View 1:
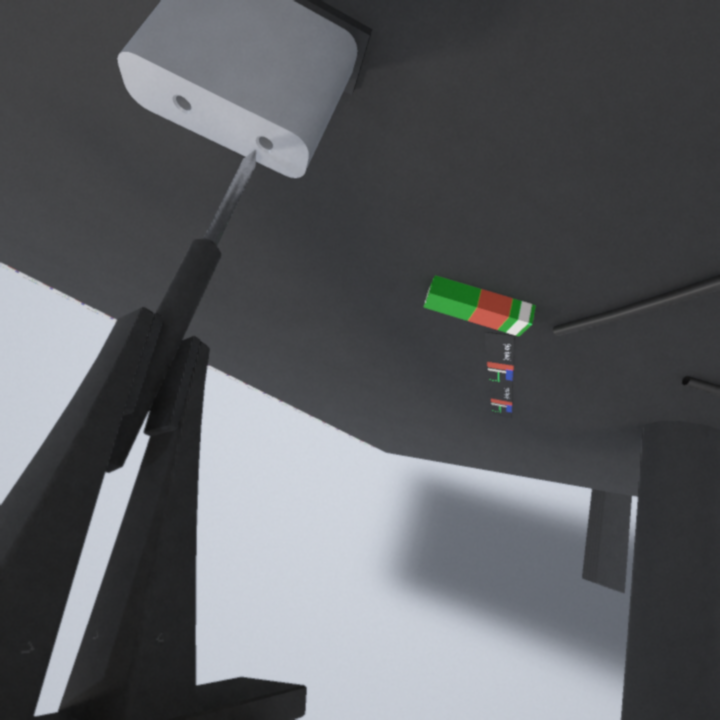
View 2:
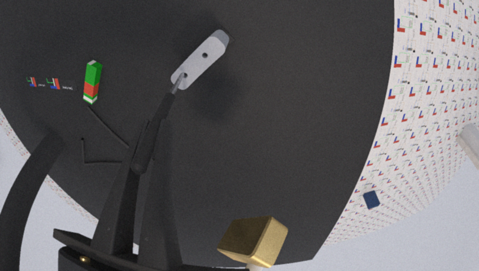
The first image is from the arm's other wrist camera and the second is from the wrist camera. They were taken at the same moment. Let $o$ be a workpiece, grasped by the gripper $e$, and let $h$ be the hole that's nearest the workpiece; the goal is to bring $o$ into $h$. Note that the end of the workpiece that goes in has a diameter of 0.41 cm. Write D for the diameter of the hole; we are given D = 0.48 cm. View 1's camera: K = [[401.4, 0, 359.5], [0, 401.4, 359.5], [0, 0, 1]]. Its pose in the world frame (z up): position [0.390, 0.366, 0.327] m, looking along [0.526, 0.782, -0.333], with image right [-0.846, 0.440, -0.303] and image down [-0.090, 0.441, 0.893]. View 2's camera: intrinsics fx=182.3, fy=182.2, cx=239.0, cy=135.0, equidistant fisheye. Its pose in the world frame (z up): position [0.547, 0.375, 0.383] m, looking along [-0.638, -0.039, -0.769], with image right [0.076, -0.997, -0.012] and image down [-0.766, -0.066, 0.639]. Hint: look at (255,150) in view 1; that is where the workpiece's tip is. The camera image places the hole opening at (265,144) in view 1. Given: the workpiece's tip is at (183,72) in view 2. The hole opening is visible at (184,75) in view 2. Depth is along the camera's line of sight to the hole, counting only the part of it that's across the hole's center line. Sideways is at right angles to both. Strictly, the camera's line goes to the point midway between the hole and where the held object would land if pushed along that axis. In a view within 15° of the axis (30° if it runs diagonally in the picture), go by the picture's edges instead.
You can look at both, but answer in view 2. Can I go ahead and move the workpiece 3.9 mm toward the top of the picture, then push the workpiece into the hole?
No. That move goes the wrong way. Tilt the workpiece's rear end 6 degrees toward the top of the picture, pivoting on its tip. Move the workpiece 3.9 mm toward the bottom of the picture. Then push it straight in.
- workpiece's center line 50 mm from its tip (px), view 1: (193,276)
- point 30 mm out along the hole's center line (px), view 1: (225,218)
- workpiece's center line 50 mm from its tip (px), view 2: (165,105)
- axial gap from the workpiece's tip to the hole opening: 1.0 mm
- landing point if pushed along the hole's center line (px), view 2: (184,71)
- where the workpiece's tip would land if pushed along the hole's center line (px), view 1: (256,147)
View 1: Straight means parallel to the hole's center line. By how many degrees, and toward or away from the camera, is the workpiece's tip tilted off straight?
5 degrees, away from the camera.
